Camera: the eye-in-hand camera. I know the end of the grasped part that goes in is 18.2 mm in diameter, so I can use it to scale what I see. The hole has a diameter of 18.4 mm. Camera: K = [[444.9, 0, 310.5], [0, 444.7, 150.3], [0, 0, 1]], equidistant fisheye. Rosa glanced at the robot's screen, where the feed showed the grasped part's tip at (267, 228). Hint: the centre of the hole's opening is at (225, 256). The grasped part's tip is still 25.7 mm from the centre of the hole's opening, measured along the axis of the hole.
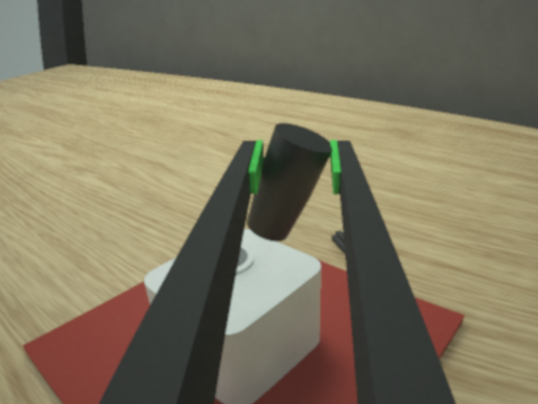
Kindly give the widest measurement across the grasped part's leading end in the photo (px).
44 px

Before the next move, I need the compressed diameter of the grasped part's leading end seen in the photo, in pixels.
22 px

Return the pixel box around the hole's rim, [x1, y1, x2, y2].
[203, 244, 247, 269]

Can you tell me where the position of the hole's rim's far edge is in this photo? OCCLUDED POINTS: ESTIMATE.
(225, 244)

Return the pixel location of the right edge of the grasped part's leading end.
(288, 232)

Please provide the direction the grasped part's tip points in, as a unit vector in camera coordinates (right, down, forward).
[-0.36, 0.87, 0.33]

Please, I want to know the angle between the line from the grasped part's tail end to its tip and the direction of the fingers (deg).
95°

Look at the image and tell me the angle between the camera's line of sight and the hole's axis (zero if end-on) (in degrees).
57°

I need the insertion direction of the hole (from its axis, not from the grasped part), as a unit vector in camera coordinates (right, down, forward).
[0.00, 0.94, 0.35]

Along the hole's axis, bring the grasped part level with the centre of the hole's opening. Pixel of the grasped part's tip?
(270, 288)

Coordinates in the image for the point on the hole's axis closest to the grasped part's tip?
(219, 200)

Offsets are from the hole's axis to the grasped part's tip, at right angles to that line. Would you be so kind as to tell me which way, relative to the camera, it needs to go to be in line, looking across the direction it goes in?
Away from the camera

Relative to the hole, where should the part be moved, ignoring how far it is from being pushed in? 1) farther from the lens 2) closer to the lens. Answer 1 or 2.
1

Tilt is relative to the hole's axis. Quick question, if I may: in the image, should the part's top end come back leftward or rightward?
It should come back 21° leftward.

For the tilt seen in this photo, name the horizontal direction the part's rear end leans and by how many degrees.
Right, 21°

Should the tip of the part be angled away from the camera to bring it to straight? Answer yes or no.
no

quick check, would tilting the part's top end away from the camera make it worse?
no
